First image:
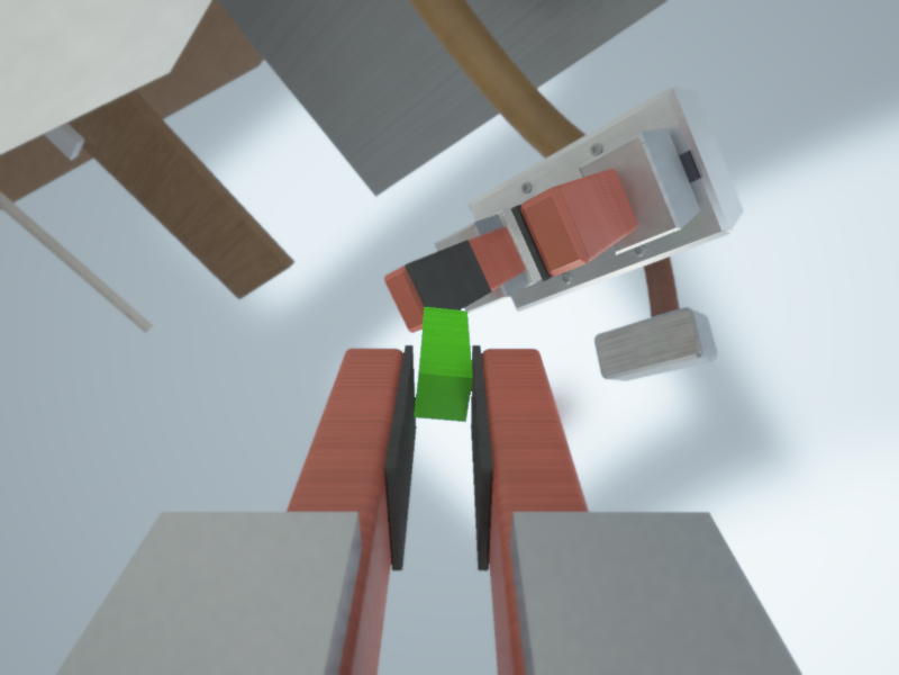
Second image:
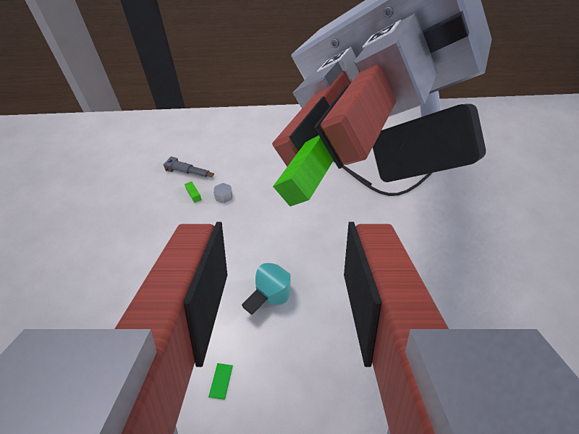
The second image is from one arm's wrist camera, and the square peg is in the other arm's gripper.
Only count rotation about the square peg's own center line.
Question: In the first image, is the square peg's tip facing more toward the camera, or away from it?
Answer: Away
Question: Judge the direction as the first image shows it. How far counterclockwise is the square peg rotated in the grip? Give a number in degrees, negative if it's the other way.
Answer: -6
